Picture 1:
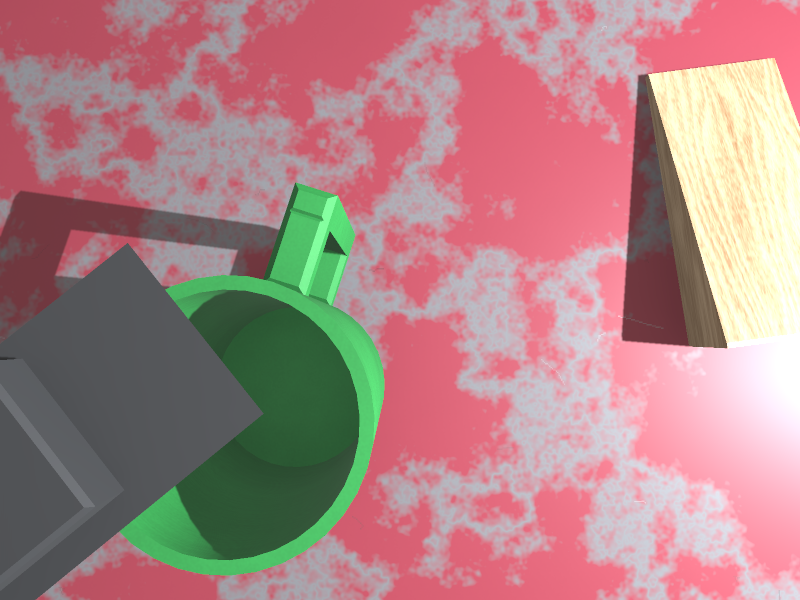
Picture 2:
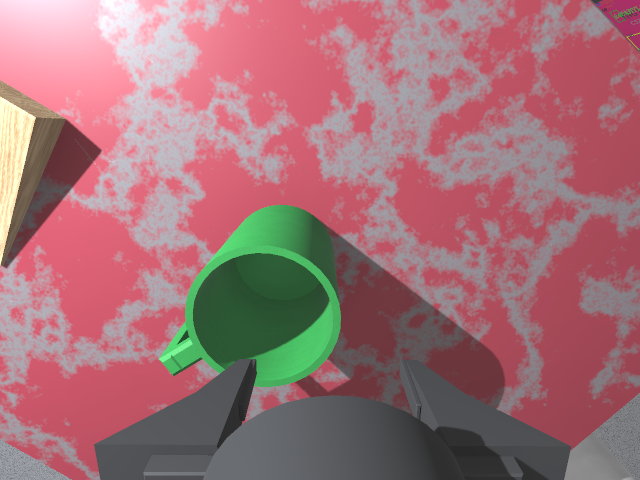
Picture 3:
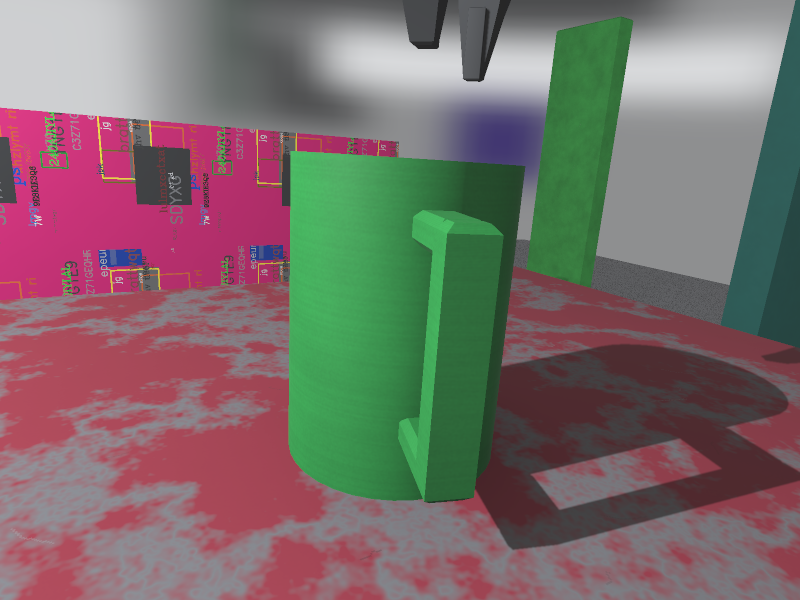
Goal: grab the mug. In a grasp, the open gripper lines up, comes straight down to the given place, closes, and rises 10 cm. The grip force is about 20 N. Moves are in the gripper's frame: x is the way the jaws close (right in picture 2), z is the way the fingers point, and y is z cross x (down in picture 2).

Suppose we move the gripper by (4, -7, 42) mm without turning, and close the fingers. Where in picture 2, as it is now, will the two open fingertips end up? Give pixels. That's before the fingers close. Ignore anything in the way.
(277, 301) and (391, 302)

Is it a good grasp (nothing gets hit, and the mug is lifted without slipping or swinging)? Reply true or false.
true

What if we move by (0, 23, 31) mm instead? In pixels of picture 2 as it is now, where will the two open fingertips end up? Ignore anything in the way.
(268, 370) and (383, 370)

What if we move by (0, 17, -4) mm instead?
(256, 412) and (399, 413)

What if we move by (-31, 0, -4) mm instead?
(170, 372) and (317, 373)

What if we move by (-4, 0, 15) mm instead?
(252, 345) and (383, 346)
